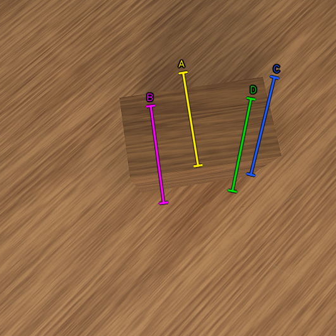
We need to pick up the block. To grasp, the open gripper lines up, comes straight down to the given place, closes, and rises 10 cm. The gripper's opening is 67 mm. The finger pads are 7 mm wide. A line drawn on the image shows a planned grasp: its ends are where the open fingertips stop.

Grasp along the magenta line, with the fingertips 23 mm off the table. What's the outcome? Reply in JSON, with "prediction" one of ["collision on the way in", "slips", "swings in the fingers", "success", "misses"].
{"prediction": "success"}
